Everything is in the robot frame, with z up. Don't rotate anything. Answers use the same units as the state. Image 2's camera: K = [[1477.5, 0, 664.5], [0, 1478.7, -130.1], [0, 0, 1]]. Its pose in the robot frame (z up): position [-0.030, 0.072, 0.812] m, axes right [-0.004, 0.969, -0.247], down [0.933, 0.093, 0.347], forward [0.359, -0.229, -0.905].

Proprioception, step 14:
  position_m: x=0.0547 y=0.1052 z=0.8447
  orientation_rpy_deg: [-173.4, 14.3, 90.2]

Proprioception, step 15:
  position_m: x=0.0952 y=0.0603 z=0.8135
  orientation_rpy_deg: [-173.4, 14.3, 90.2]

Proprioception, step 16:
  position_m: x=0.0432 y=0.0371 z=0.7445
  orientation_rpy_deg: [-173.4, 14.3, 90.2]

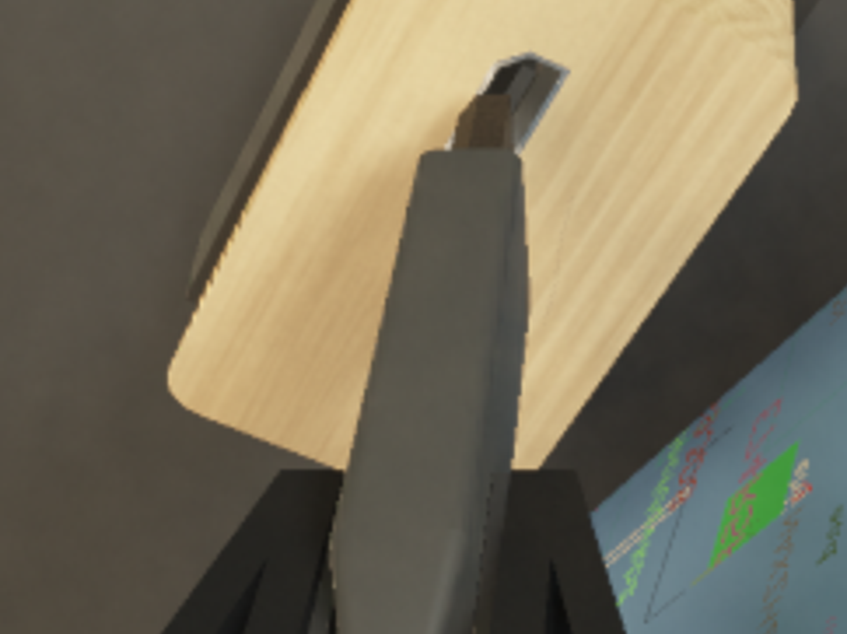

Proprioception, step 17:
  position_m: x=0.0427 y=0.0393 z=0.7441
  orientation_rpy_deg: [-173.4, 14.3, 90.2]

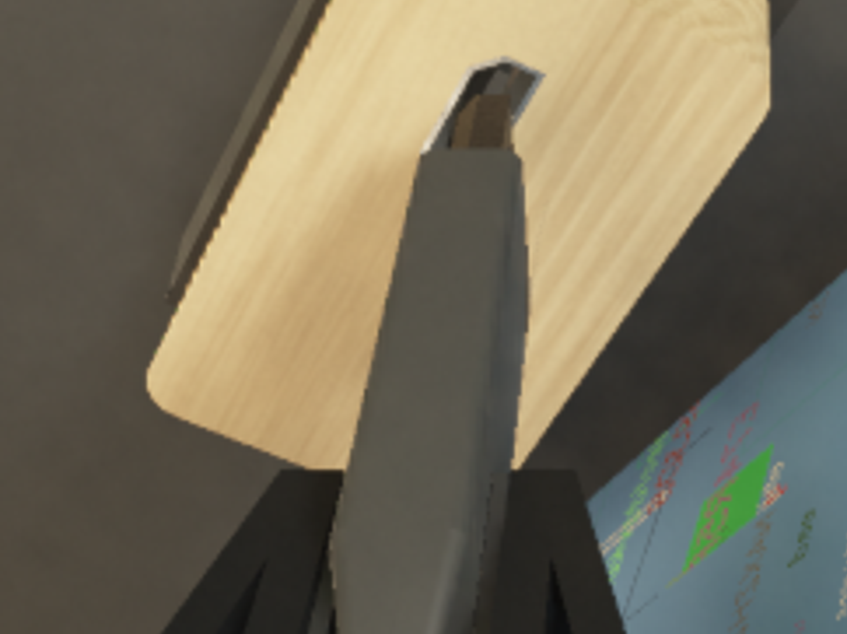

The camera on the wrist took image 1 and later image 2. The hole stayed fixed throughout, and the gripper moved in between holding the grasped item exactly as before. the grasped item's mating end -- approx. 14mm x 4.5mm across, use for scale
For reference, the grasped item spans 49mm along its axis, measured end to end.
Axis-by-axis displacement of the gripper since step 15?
x=-0.0525 y=-0.0210 z=-0.0694
